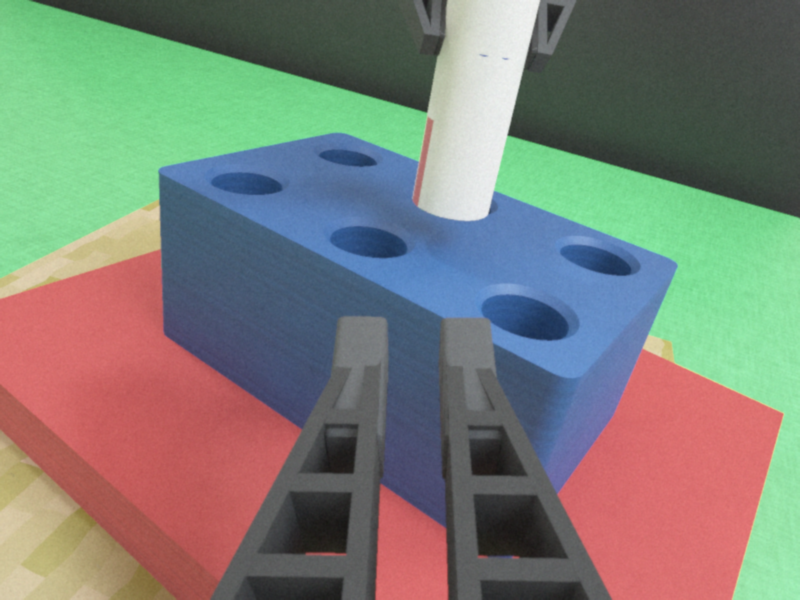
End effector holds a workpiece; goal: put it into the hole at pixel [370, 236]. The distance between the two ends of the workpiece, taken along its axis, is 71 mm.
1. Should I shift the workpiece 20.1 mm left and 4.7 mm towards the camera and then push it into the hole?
Yes. It's already straight, so go ahead.
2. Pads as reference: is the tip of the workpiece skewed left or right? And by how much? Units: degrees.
0°
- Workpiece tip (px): (450, 206)
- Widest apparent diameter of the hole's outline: 78 px
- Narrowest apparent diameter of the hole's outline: 33 px
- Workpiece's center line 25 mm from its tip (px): (469, 114)
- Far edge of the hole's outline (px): (374, 221)
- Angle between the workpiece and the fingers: 48°
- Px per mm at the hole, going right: 3.6
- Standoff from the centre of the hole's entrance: 11.1 mm
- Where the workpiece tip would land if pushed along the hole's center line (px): (442, 242)
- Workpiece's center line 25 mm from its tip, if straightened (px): (469, 115)
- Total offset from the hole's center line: 20.6 mm
